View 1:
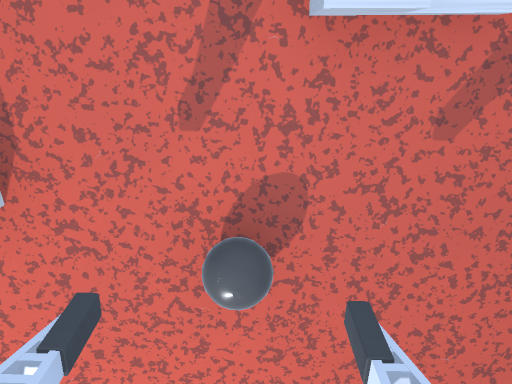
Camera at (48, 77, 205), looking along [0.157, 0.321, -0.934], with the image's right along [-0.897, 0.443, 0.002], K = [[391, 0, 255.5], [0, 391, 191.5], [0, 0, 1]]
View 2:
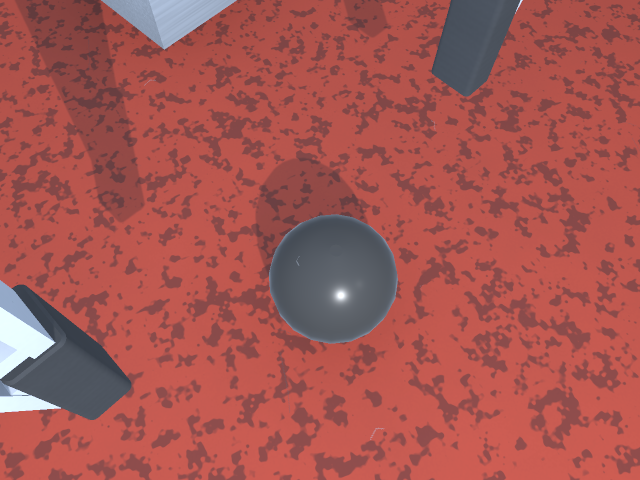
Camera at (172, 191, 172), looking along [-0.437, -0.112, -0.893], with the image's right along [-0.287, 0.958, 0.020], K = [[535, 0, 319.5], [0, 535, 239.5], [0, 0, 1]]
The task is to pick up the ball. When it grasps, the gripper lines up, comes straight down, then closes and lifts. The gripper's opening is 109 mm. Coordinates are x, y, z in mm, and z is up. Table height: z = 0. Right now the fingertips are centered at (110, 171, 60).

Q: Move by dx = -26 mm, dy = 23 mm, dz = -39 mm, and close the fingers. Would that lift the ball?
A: Yes.

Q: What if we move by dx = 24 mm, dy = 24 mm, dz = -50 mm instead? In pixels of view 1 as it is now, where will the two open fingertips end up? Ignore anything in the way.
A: (121, 297) and (304, 303)
